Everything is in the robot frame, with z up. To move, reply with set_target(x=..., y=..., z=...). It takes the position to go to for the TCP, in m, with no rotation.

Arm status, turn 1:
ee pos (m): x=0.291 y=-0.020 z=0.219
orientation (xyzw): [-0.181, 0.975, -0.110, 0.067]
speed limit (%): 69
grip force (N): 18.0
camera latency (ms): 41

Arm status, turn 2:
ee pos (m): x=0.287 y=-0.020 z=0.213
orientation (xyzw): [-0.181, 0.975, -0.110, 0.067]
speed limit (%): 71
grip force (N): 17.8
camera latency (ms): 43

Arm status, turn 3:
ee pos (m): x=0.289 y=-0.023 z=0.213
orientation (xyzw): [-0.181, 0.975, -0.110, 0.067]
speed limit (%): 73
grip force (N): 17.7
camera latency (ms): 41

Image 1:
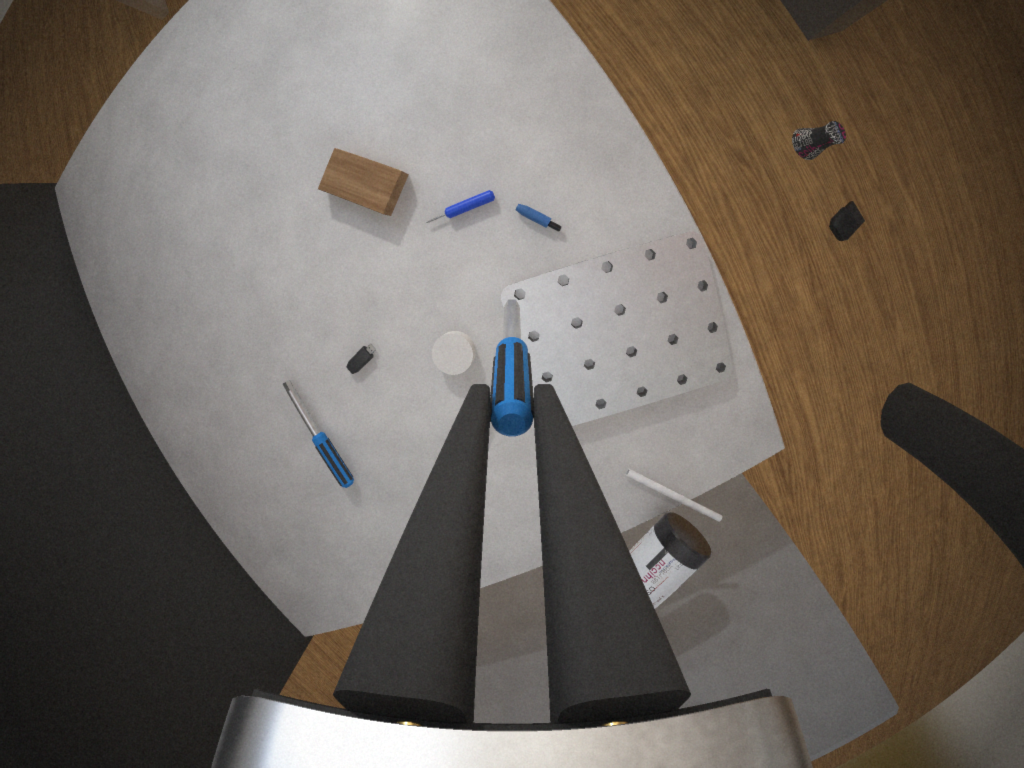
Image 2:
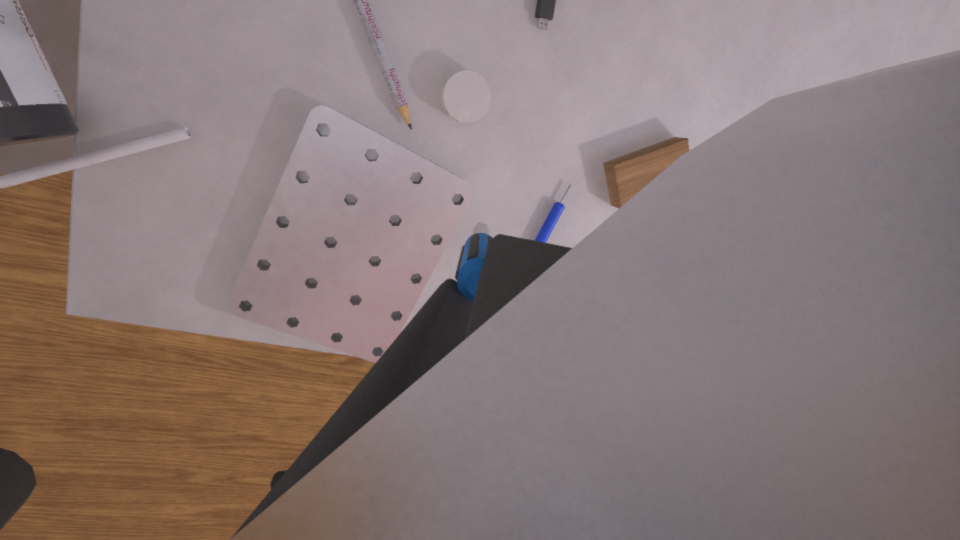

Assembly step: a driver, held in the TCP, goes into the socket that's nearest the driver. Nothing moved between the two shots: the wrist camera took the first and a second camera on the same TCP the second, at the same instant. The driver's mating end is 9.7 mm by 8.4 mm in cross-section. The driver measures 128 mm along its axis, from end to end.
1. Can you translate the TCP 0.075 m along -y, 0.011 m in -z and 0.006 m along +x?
set_target(x=0.295, y=-0.098, z=0.202)
